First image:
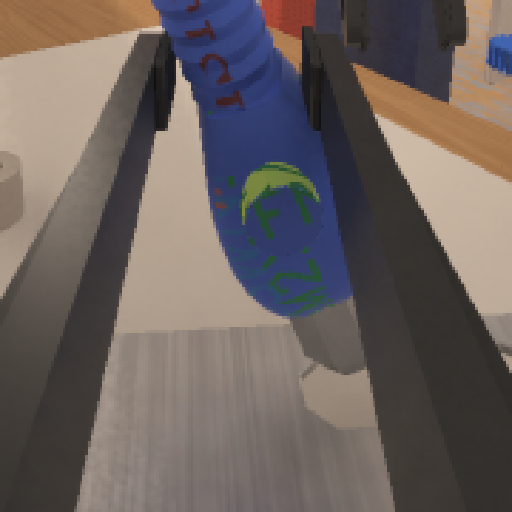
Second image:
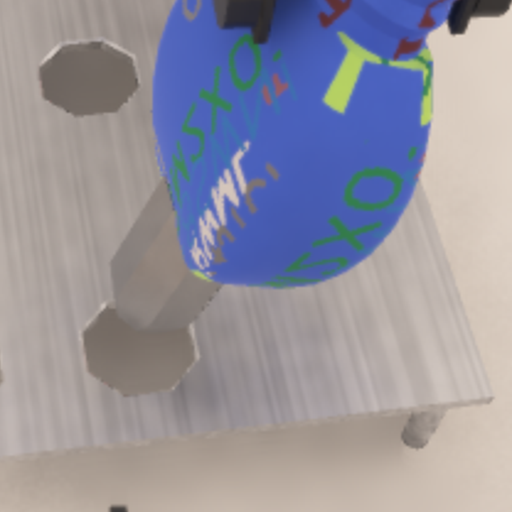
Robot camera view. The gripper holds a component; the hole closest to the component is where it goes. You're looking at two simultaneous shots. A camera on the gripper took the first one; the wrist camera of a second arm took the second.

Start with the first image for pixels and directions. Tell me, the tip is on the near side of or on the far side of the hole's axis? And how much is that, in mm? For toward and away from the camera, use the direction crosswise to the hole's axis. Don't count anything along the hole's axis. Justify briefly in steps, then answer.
The first image: tip at (350, 352), hole at (348, 386)
The second image: tip at (142, 308), hole at (139, 344)
Let g be the gap along the axis, d the offset away from the first image's camera, and s the offset to the right in the first image
s ≈ 0.0 mm
In the first image it looks 5.9 mm out along the axis: 0.72 g + 0.7 d = 5.9
In the second image it looks 5.9 mm out along the axis: 0.51 g - 0.86 d + 0.03 s = 5.9
Solving: g = 9.4 mm, d = -1.3 mm
Answer: 1.3 mm to the near side
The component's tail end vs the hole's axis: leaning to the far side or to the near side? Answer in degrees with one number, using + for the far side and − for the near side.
-8
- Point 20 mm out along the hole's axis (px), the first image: (353, 302)
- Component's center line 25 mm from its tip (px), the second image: (211, 208)
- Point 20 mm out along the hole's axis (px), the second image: (145, 277)
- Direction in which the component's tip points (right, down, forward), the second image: [-0.34, 0.51, 0.79]
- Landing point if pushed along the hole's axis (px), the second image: (139, 337)
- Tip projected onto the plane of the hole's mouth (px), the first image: (347, 390)
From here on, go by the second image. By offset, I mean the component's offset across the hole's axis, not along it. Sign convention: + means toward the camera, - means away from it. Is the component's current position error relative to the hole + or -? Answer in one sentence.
The error is -.
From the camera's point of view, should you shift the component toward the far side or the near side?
The near side
